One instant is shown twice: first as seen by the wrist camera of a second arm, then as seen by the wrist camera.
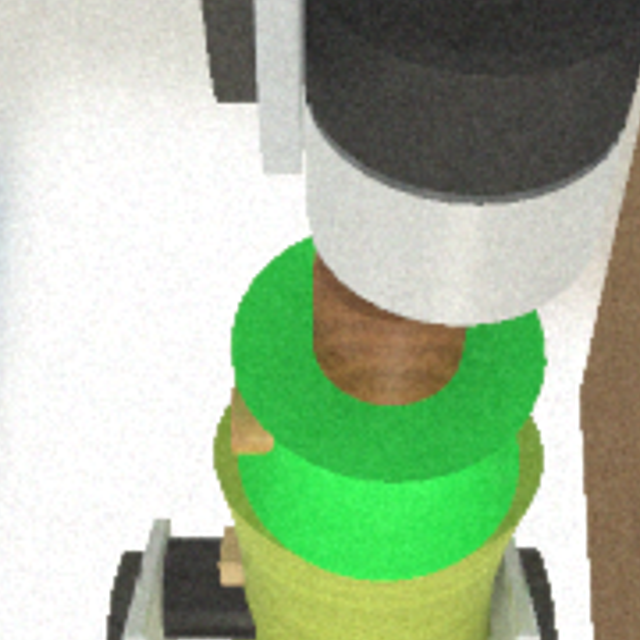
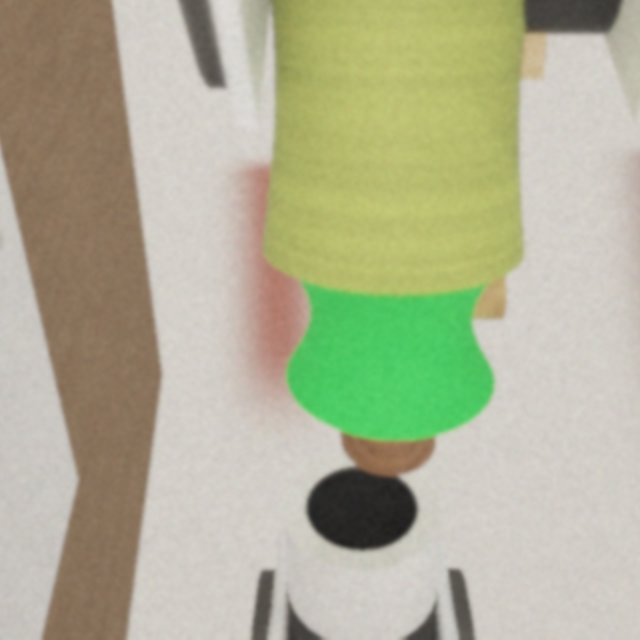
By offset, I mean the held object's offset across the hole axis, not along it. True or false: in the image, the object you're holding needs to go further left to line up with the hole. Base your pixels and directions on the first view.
False

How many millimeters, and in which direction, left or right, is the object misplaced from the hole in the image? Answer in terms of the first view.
4 mm, left
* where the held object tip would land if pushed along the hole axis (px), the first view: (400, 186)
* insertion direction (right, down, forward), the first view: [0.00, -0.65, -0.76]
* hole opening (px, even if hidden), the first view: (451, 205)
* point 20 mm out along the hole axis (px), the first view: (433, 359)
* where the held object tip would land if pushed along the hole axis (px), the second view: (387, 494)
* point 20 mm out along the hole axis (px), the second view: (361, 379)
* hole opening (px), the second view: (361, 505)
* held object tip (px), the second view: (388, 443)
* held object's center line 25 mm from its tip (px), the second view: (391, 276)
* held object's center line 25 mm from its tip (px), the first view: (380, 424)

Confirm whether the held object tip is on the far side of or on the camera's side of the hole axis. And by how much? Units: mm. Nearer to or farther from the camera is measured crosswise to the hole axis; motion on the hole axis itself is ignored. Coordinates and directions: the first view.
1 mm to the far side

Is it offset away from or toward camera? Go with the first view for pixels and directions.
Away
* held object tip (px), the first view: (395, 258)
